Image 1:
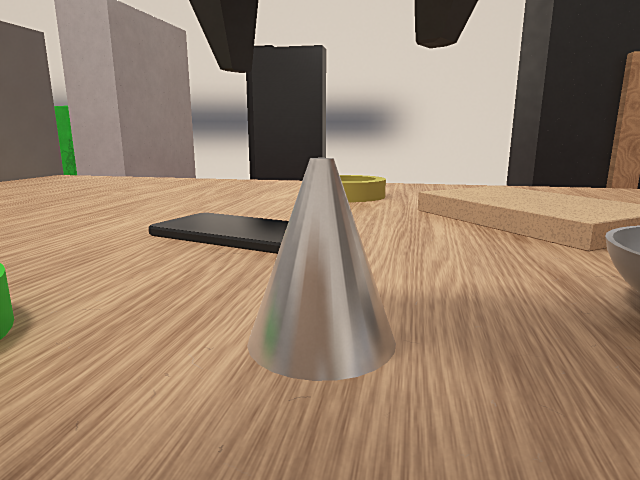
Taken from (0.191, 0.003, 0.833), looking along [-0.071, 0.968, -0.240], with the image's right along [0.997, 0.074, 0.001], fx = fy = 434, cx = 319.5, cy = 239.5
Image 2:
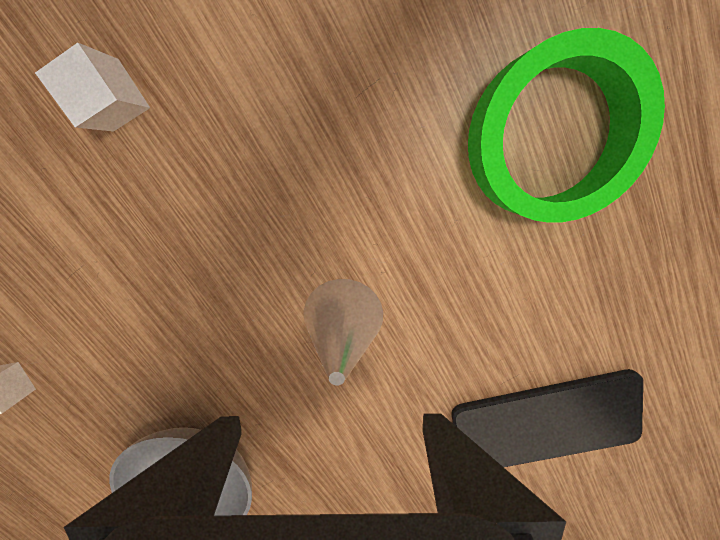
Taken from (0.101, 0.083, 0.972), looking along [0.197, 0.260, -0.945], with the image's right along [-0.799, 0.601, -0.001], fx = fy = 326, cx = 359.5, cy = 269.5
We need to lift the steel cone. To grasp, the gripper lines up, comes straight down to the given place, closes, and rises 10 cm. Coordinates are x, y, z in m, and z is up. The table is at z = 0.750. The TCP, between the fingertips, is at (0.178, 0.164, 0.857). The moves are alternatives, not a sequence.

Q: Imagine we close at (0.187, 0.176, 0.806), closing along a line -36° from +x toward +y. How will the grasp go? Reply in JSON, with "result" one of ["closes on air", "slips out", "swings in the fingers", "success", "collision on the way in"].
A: {"result": "slips out"}

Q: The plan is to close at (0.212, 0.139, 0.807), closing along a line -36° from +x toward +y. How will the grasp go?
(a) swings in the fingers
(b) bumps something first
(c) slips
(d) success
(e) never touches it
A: b
